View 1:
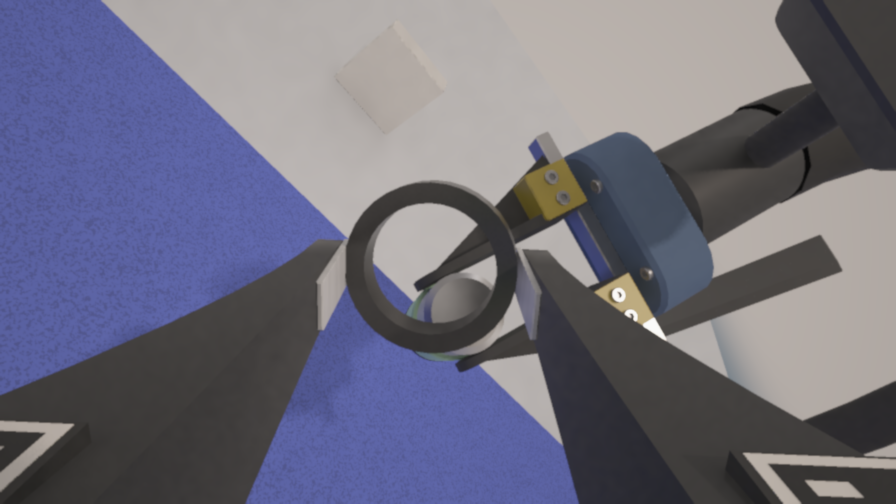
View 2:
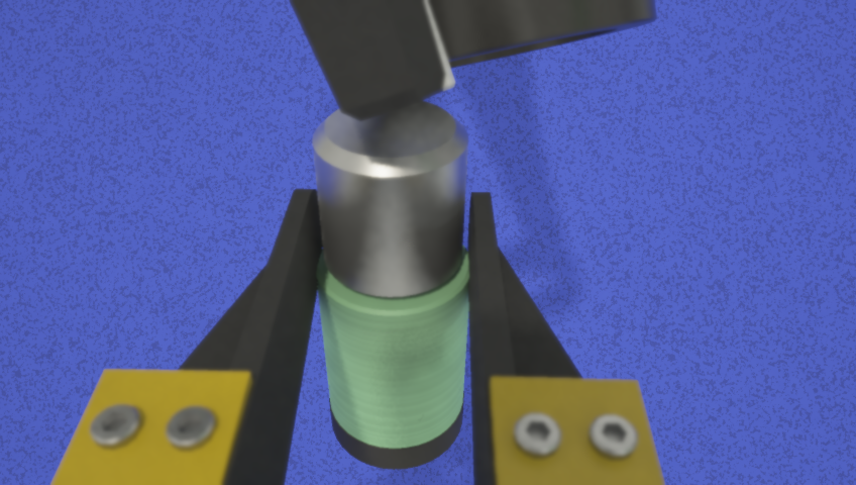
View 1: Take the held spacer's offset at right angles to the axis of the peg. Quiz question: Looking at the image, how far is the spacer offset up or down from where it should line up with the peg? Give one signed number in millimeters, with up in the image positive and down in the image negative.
+12.8 mm
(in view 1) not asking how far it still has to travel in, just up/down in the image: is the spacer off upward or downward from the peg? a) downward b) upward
b
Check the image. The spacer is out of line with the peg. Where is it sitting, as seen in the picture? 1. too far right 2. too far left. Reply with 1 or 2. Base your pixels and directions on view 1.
2
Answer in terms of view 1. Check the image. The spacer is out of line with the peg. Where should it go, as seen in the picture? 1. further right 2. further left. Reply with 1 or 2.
1
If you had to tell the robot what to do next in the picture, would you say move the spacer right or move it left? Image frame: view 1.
I'd say move it right.
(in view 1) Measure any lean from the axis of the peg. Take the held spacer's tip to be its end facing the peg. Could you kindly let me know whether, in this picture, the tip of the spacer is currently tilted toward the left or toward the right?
The tip is tilted toward the right.
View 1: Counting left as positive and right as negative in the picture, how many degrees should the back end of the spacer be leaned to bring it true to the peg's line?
-14°
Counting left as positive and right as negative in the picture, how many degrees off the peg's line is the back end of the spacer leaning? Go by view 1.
14°
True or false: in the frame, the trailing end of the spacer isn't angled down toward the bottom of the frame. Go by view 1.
False
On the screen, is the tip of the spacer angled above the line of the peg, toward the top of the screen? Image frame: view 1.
Yes
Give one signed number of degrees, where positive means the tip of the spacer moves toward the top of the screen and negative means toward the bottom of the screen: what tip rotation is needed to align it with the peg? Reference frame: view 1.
-22
